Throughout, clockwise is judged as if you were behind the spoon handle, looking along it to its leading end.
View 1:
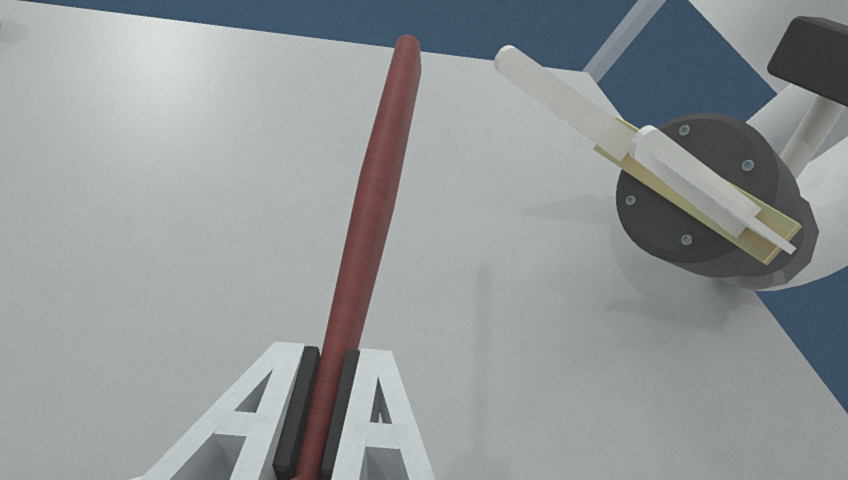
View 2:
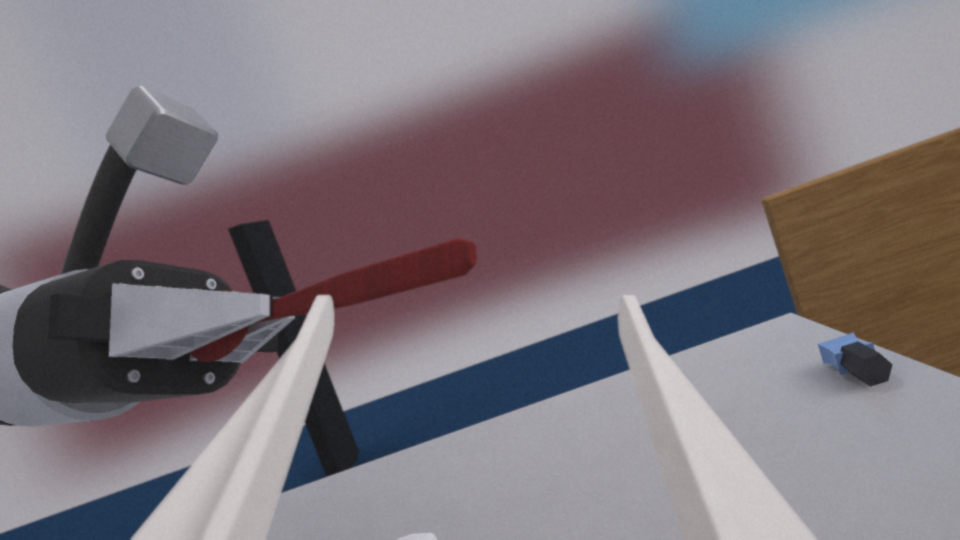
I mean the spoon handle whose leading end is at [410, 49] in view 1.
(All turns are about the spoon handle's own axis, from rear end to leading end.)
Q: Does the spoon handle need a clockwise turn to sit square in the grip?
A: Yes
